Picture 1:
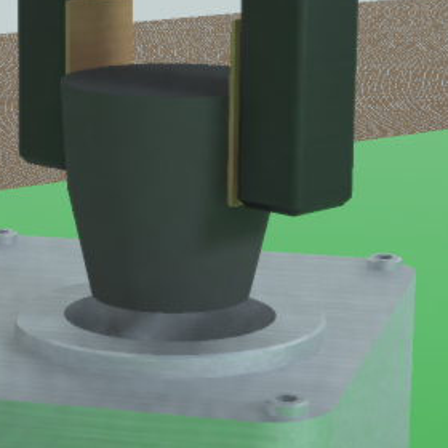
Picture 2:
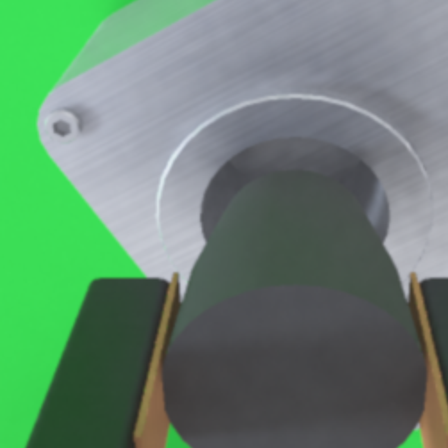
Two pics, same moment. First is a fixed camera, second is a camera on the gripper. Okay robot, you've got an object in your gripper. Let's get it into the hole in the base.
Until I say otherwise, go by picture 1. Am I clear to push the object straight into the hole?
Yes. It's lined up and straight, so guide it straight in.
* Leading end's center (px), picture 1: (170, 293)
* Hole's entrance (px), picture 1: (169, 313)
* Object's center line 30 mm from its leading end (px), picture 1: (172, 81)
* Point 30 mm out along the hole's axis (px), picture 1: (172, 103)
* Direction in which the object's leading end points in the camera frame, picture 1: [0.00, 0.97, 0.25]
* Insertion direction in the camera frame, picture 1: [0.00, 0.97, 0.25]
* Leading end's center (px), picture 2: (294, 231)
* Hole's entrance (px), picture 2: (295, 220)
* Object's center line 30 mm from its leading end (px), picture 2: (294, 390)
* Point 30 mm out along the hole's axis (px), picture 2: (295, 369)
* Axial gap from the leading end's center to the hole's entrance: 3.0 mm
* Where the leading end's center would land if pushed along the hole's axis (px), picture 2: (294, 220)
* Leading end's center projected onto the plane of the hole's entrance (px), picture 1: (170, 313)
